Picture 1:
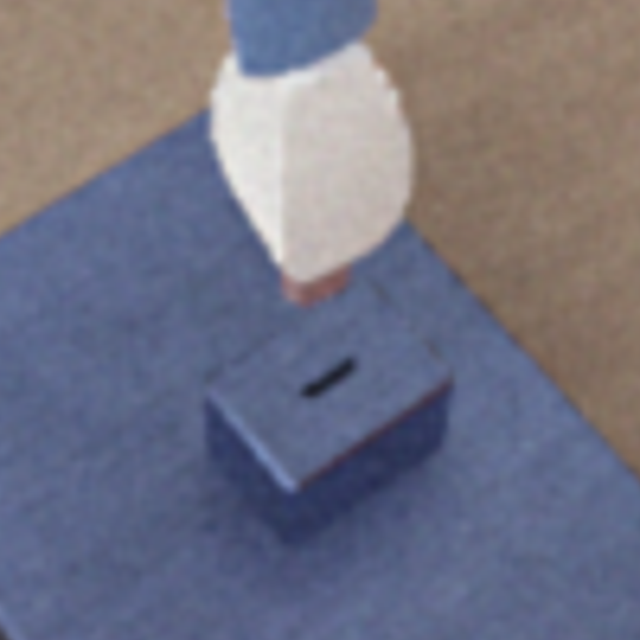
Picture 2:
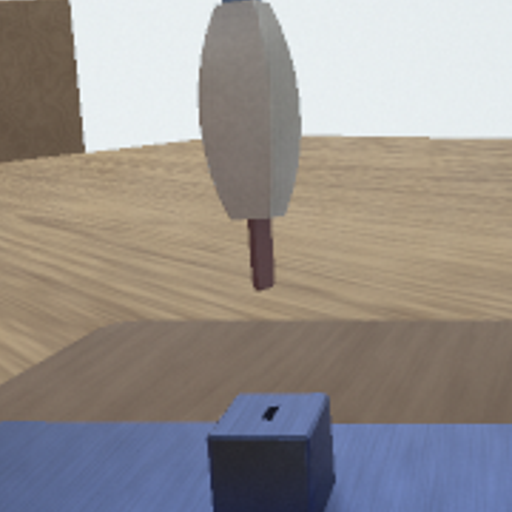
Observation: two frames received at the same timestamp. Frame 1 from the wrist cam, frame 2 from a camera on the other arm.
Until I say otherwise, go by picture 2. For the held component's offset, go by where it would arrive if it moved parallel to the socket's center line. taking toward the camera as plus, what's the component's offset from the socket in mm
-1.5 mm
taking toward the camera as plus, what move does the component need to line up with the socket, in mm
+1.5 mm
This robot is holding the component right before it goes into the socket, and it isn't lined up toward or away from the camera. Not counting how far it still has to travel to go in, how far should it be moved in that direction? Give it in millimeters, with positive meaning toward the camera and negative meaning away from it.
+1.5 mm
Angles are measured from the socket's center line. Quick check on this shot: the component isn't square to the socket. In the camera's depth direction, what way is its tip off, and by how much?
Toward the camera, 5°
